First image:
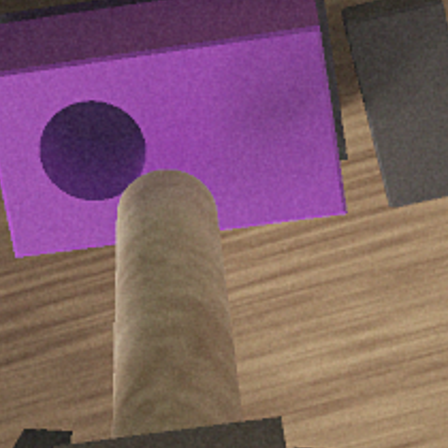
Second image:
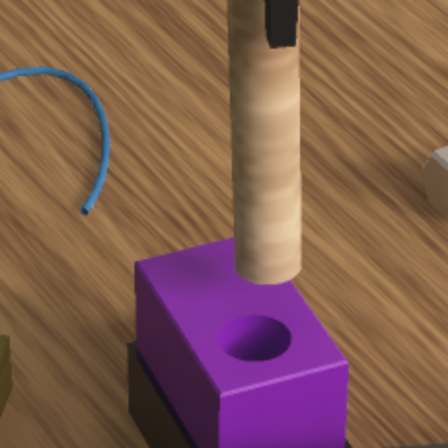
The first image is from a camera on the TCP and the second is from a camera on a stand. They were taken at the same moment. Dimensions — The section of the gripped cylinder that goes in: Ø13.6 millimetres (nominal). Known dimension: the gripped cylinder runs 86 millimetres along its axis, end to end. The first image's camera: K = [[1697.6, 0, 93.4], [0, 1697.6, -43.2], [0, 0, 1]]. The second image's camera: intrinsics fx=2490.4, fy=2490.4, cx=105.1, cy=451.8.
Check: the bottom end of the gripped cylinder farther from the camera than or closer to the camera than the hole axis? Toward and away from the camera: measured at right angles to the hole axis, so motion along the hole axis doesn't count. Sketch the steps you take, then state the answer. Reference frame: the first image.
The first image: tip at x=167, y=216, hole at x=92, y=151
The second image: tip at x=268, y=265, hole at x=254, y=338
Let g be the gap along the axis, d the offset away from the first image's camera, and s the offset to the right in the first image
s ≈ 11.3 mm
In the first image it looks 6.7 mm out along the axis: 0.38 g + 0.92 d - 0.06 s = 6.7
In the second image it looks 14.8 mm out along the axis: 0.78 g + 0.08 d + 0.63 s = 14.8
Solving: g = 9.4 mm, d = 4.1 mm
Final answer: farther
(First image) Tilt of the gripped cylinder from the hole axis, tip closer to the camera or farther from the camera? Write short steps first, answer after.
Tip at x=167, y=216
50 mm back along its center line: x=176, y=402
If it were straight, that would be at x=153, y=411
The difference has a component of 12.0 px closer to the camera
At about 8.36 px/mm, that's 12.0 / 8.36 = 1.4 mm
Its back end leans asin(1.4 / 50) = 2° that way, so its tip points farther from the camera
Final answer: farther
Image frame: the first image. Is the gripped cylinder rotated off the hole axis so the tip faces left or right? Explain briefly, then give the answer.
Tip at x=167, y=216
50 mm back along its center line: x=176, y=402
If it were straight, that would be at x=153, y=411
The difference has a component of 21.8 px right
At about 9.41 px/mm, that's 21.8 / 9.41 = 2.3 mm
Its back end leans asin(2.3 / 50) = 3° that way, so its tip points left
Final answer: left
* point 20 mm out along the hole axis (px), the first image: x=81, y=210
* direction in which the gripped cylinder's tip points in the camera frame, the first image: [0.02, -0.25, 0.97]
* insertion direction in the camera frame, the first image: [0.07, -0.27, 0.96]
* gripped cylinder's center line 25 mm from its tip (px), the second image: x=266, y=161
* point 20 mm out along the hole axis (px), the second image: x=255, y=259
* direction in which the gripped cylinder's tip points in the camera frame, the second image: [0.06, 0.77, 0.63]
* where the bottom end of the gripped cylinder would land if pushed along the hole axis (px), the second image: x=267, y=302
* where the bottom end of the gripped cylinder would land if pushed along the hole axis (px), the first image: x=169, y=187
